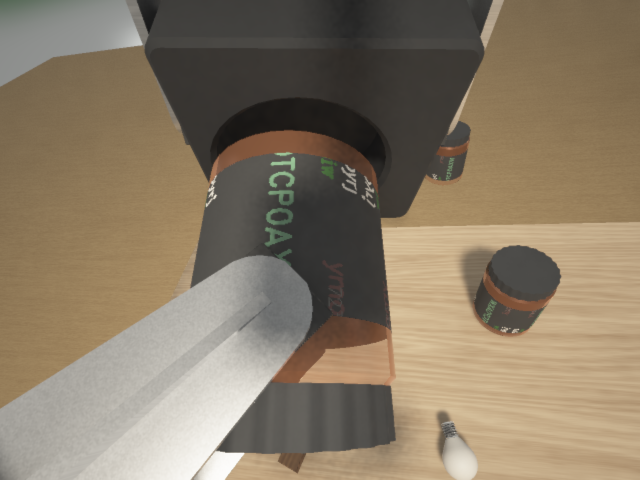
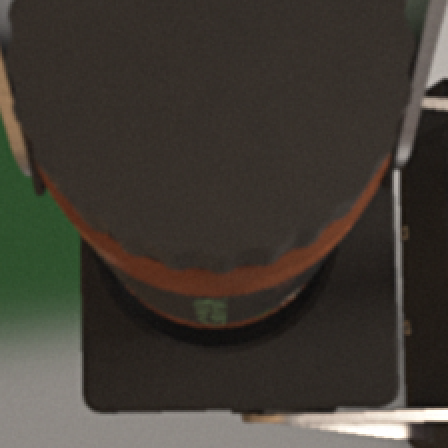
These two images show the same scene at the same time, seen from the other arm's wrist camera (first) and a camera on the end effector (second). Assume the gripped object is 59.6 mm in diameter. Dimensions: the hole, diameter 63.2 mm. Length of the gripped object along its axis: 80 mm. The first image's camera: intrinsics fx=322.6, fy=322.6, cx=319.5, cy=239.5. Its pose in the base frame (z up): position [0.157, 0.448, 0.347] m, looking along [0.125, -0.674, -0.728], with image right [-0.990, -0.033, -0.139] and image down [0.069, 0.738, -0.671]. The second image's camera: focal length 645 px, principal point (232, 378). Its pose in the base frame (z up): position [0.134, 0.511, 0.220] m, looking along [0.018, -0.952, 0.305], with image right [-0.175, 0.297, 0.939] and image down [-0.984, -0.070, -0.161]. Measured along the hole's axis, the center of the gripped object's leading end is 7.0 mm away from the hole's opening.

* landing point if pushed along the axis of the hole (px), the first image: (296, 171)
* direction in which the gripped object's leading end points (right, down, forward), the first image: [0.00, -0.90, 0.44]
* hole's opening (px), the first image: (302, 170)
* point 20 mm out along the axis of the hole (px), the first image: (301, 216)
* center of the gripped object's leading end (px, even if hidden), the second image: (215, 215)
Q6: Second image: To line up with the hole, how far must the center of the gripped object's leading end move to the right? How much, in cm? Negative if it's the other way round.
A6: 0.01
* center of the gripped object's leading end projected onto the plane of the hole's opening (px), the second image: (215, 222)
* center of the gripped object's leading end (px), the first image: (295, 186)
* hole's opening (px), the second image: (215, 230)
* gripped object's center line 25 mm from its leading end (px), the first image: (293, 247)
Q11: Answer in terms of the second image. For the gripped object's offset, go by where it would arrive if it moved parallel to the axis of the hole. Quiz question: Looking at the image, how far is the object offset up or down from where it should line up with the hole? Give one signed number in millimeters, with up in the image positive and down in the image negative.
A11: +2.4 mm
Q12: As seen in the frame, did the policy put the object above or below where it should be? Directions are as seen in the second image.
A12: Above
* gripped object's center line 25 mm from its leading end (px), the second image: (214, 183)
